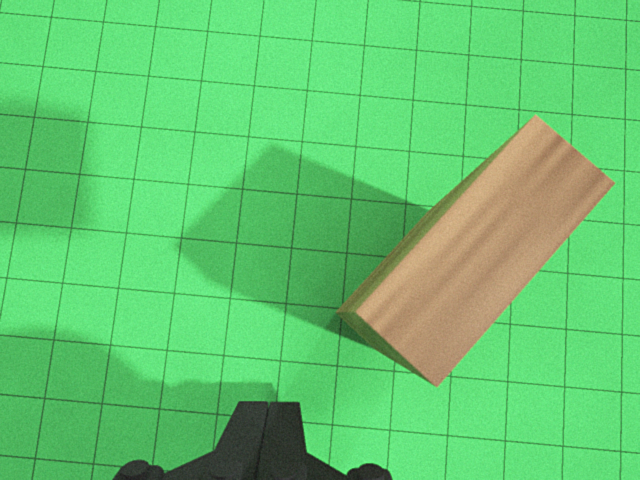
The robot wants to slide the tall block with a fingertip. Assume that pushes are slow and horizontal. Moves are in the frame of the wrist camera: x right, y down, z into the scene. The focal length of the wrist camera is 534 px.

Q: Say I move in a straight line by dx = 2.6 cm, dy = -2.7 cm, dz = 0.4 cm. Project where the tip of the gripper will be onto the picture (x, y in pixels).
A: (380, 310)

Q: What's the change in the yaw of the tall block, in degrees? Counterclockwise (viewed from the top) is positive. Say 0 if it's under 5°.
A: 0
